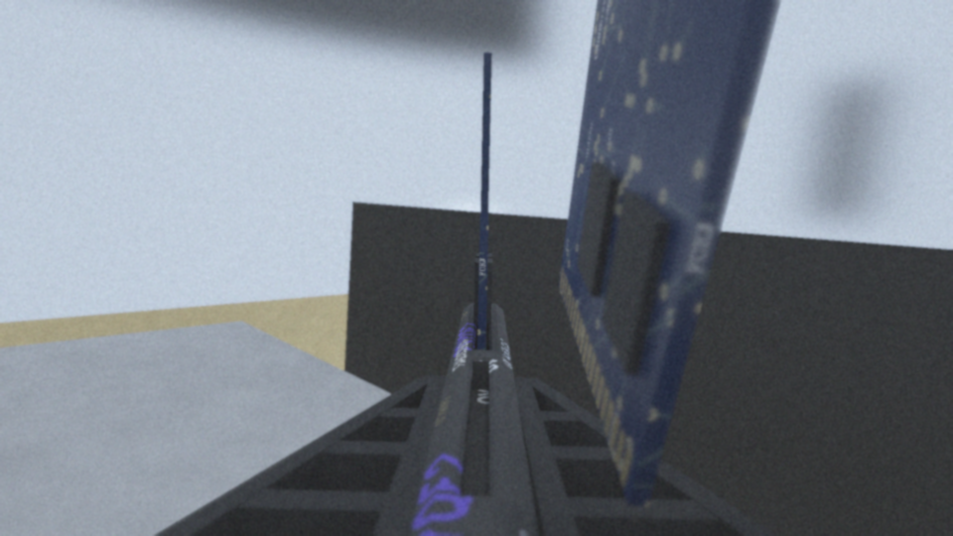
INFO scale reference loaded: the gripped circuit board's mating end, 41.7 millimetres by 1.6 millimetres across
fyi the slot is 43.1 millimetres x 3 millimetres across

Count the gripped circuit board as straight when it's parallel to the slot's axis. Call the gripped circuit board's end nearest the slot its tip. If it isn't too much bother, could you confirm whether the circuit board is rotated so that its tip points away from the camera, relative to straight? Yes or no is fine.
Yes
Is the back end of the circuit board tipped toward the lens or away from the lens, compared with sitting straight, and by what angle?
Toward the lens, 15.7°
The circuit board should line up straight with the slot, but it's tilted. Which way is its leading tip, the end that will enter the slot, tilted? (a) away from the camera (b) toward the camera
a
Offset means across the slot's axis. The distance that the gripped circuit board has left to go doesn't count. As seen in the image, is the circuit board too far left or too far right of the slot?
Too far right
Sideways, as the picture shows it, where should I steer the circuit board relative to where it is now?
Further left
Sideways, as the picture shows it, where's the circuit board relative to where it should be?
Too far right
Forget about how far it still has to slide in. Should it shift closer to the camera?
No
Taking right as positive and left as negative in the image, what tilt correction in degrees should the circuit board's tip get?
4.1°
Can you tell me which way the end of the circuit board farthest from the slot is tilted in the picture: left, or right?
Right
